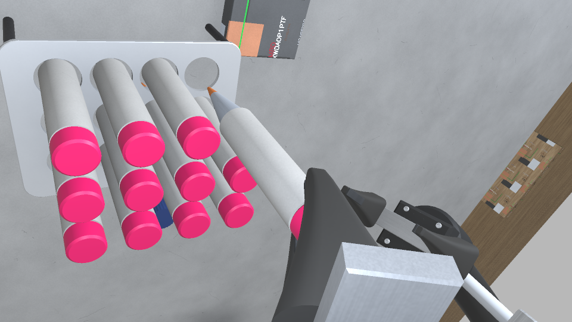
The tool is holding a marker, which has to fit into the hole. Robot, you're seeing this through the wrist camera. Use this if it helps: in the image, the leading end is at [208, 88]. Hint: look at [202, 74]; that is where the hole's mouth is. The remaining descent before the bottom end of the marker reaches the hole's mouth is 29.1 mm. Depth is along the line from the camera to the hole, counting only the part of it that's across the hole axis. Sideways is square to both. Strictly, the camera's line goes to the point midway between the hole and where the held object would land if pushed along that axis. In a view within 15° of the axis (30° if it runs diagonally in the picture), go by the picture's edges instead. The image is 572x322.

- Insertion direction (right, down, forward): [-0.48, -0.56, 0.68]
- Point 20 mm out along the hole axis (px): [214, 89]
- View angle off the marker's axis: 33 deg
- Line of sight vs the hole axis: 31 deg
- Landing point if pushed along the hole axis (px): [191, 65]
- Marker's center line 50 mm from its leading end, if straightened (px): [248, 138]
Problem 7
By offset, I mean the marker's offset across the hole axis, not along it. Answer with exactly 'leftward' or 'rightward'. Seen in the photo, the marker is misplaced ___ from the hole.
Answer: leftward
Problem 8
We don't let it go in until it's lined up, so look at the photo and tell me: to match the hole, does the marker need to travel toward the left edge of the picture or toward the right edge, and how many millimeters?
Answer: Toward the right edge, 1.9 mm
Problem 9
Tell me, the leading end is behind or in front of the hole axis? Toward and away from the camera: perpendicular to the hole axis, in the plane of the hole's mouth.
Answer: In front
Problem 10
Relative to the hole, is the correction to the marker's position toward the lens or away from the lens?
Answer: Away from the lens
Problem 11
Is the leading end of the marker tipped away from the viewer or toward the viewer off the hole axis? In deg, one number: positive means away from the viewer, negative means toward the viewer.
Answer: 0
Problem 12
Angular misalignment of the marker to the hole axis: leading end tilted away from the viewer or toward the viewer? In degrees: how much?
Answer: 0 deg
